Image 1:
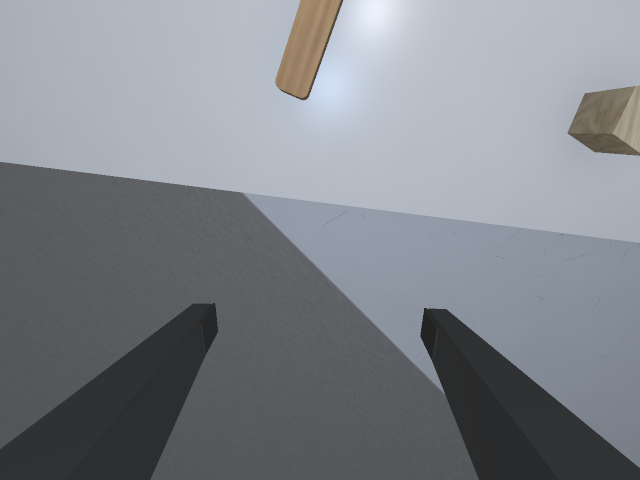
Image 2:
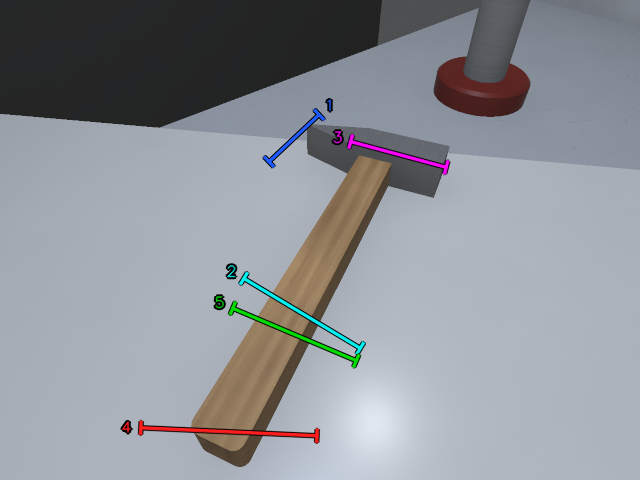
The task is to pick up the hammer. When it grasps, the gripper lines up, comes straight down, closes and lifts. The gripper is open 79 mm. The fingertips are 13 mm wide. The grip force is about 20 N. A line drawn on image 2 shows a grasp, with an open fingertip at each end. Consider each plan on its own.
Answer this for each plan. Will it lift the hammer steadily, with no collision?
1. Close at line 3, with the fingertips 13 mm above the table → No.
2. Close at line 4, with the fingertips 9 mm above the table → No.
